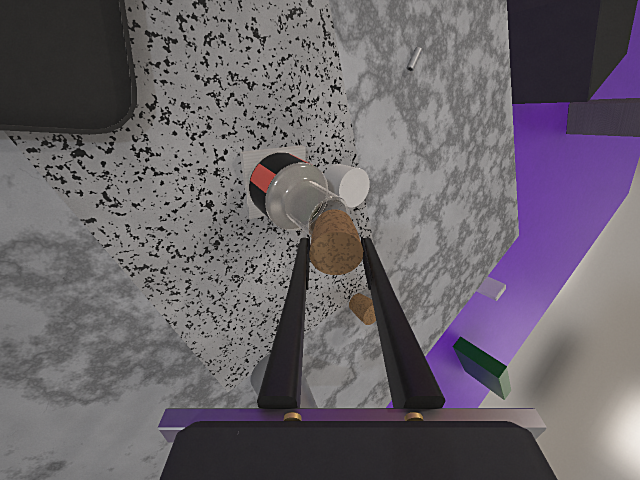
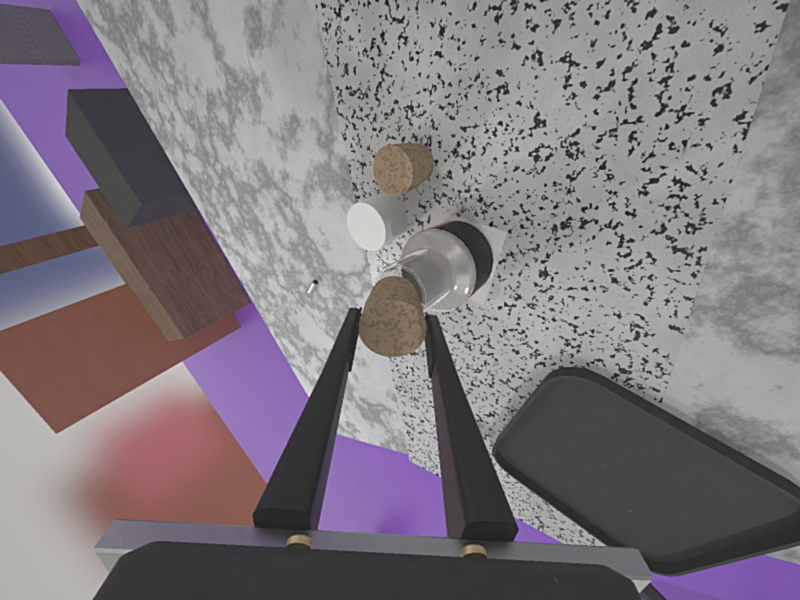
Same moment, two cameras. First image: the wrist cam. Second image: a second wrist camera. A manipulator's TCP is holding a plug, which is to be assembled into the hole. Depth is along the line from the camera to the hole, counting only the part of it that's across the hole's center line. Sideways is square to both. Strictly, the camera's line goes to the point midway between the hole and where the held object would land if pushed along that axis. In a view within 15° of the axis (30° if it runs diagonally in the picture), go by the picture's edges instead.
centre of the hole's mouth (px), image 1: (329, 219)
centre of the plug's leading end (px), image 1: (333, 225)
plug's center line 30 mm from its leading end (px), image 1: (336, 252)
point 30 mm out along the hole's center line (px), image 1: (357, 240)
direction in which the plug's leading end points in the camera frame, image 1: [0.00, -0.56, 0.83]
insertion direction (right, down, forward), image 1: [-0.55, -0.46, 0.70]
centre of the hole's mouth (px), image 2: (399, 293)
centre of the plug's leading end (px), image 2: (393, 296)
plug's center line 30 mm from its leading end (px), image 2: (392, 327)
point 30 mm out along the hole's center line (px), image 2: (365, 314)
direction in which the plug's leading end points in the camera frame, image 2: [0.00, -0.48, 0.88]
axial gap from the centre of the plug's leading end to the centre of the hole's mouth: 7 mm
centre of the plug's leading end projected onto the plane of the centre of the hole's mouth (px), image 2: (400, 292)
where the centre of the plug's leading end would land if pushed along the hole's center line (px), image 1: (327, 221)

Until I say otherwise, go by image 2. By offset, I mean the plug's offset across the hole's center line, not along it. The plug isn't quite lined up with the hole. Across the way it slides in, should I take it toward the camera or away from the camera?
away

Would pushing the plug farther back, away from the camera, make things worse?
No

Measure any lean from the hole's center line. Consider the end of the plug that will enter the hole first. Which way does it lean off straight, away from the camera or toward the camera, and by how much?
Away from the camera, 25.2°

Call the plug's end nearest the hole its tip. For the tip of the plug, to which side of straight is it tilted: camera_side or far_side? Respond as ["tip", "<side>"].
["tip", "far_side"]
